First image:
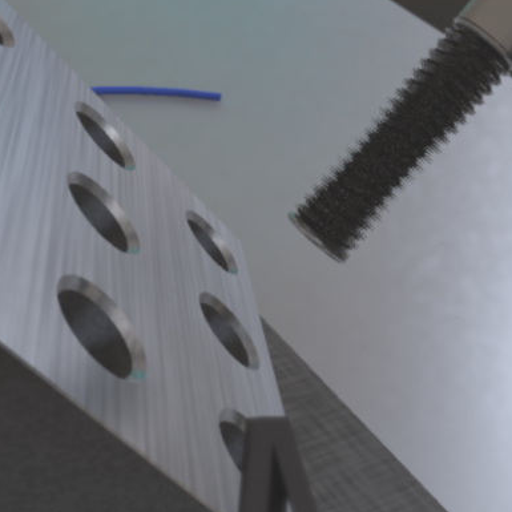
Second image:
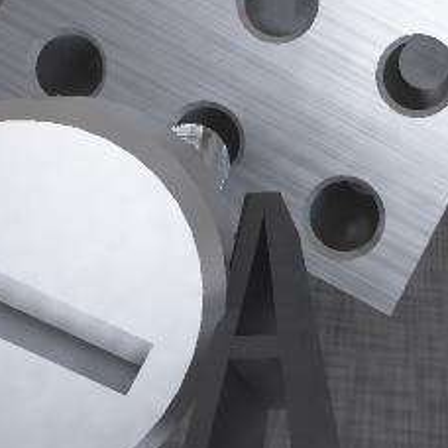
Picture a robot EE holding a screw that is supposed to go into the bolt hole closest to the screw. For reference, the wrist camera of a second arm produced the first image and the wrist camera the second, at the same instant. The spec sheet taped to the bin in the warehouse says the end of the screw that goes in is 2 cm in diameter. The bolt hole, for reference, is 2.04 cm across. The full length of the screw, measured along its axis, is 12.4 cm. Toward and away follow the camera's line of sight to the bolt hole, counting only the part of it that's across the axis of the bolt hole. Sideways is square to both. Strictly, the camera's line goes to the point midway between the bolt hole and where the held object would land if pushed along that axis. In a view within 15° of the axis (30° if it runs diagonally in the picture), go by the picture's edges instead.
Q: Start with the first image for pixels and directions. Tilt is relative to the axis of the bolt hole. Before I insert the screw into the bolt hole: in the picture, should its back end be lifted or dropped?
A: Dropped

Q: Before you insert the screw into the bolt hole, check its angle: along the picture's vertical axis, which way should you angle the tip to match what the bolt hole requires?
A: Up

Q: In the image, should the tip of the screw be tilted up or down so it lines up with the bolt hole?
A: up

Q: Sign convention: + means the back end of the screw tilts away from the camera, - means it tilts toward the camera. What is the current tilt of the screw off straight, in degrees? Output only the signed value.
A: +2.4

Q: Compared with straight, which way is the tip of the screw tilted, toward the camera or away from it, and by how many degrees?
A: Toward the camera, 2.4°

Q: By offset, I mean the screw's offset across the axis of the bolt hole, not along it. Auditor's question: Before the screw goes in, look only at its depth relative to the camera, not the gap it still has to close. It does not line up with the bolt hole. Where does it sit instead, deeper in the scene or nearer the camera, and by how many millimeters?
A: Deeper in the scene, 3.8 mm

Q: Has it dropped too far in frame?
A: No

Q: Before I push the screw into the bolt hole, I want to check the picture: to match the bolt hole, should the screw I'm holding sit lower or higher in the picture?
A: lower

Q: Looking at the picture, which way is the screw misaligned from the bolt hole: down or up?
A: Up
